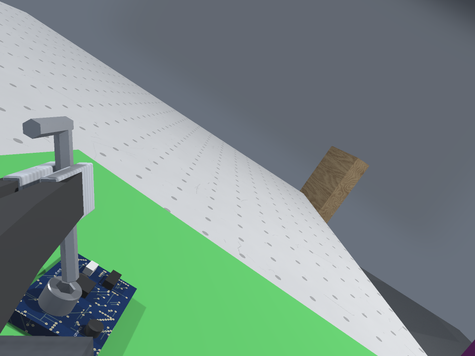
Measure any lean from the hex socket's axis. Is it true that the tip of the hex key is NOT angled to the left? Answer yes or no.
yes
